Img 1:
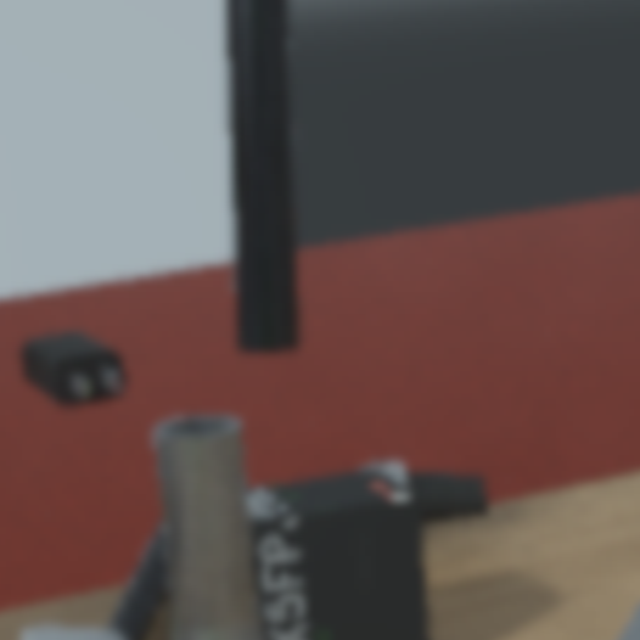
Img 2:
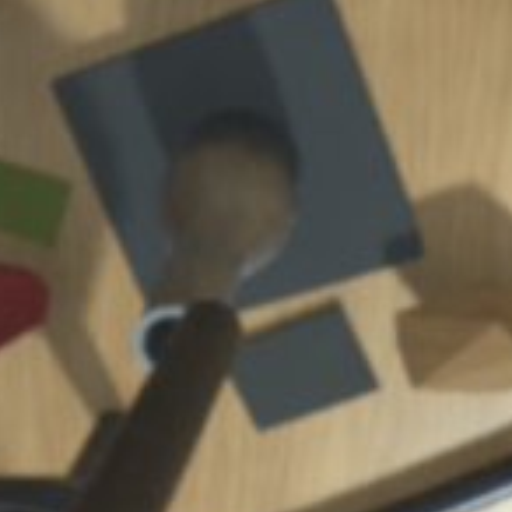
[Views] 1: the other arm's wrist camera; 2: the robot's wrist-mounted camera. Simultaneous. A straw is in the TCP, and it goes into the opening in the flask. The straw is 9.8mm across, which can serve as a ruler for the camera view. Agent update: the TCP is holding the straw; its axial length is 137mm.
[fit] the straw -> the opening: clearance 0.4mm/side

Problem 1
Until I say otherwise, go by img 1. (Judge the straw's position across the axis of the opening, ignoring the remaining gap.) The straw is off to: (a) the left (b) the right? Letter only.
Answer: b
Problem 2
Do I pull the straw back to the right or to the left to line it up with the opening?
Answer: left
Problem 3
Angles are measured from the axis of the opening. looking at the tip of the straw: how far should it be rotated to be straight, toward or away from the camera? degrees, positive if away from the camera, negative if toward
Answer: +4°
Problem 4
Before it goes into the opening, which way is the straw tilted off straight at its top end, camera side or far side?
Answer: Far side
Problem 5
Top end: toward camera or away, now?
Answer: away
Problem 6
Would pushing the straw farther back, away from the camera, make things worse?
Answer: No
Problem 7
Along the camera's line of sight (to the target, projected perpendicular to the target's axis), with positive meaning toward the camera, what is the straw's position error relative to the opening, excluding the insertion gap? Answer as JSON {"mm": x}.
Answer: {"mm": 2.5}
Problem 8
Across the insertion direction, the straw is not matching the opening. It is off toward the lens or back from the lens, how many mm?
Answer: Toward the lens, 2.5 mm.
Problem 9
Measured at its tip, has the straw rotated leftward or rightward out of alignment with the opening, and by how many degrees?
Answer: Leftward, 3°
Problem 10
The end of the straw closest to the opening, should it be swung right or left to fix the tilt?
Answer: It should be swung right.
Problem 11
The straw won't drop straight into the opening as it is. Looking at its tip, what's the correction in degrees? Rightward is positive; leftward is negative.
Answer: +3°
